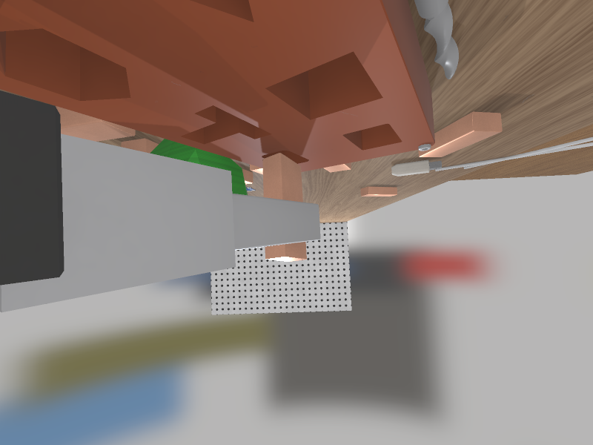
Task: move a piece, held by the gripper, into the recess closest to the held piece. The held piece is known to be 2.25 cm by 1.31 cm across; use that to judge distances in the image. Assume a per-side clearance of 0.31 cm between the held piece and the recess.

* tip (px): [282, 162]
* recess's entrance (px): [286, 158]
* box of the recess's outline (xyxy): [258, 149, 311, 166]
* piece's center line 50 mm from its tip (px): [286, 245]
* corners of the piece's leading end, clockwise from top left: [261, 159], [280, 152], [301, 166], [284, 172]
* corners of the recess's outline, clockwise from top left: [258, 156], [285, 149], [311, 160], [286, 166]
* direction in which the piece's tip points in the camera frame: [-0.06, -0.97, 0.24]
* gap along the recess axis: 3 mm
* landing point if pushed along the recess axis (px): [282, 157]

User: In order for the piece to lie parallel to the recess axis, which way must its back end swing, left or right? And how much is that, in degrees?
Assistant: 0°

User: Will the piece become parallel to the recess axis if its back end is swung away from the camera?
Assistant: yes

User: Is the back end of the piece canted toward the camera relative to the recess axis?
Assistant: yes

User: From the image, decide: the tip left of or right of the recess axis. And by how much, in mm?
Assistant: left, 2 mm

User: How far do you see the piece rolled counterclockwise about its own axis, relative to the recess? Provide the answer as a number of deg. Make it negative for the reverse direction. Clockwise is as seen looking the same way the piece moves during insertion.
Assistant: 0

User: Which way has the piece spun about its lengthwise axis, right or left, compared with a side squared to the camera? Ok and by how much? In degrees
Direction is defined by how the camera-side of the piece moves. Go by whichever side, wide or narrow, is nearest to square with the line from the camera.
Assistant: left, 34°
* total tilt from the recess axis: 11°
